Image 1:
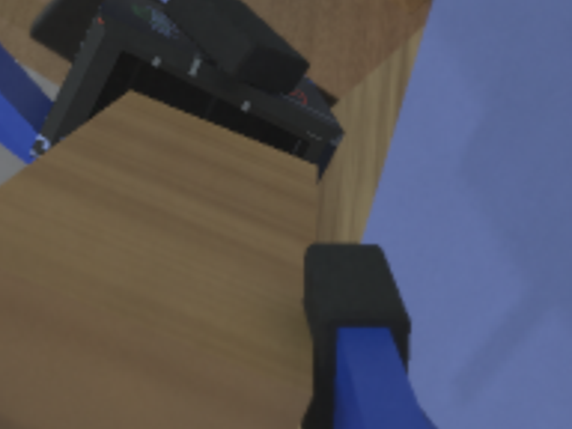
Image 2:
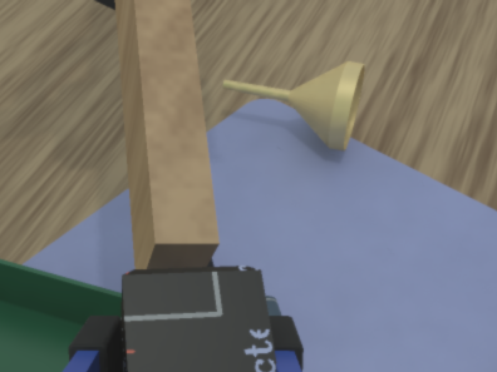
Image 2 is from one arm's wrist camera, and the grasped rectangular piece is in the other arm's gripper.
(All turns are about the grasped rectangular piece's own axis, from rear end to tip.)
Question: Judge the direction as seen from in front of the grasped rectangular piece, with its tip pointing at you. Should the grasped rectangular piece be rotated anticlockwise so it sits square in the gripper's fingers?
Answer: No
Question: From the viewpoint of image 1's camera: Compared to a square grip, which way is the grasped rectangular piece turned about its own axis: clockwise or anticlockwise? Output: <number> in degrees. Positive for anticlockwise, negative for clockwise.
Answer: -21
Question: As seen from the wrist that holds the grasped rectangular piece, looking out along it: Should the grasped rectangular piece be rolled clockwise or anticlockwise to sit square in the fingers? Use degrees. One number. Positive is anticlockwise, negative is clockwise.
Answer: 21
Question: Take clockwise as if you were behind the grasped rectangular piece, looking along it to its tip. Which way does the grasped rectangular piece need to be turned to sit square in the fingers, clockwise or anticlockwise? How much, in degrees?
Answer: Anticlockwise, 21°
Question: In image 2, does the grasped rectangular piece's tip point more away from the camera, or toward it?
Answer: Toward
